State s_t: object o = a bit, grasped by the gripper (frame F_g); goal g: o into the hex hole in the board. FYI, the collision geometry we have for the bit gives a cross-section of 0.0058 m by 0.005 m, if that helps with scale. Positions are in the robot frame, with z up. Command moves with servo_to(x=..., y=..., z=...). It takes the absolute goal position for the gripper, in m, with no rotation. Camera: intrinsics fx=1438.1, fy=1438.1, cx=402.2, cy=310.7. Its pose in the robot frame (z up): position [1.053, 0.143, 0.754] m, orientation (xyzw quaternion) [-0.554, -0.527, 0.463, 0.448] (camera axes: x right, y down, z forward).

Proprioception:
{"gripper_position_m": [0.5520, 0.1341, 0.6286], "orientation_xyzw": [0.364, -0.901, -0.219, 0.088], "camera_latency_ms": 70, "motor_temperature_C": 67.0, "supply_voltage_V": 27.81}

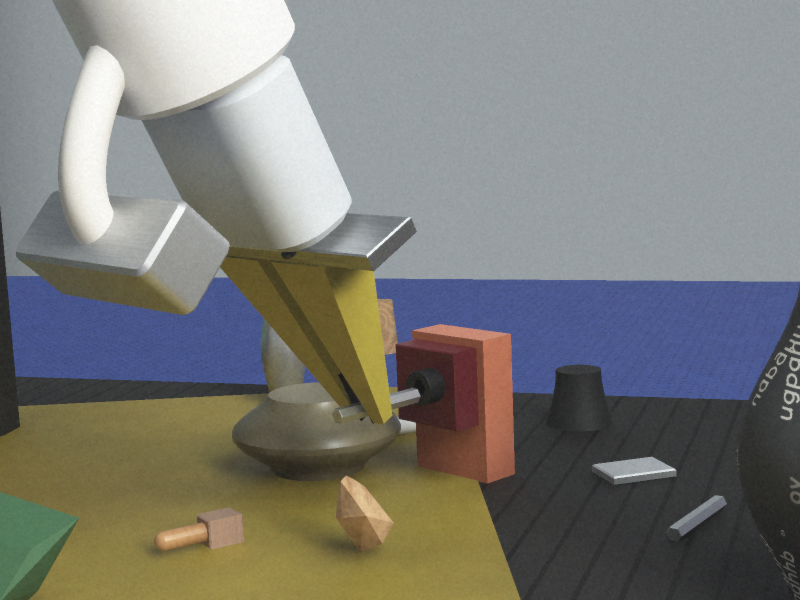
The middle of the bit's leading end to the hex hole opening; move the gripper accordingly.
servo_to(x=0.5428, y=0.1352, z=0.6289)
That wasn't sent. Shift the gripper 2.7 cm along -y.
servo_to(x=0.5520, y=0.1071, z=0.6286)
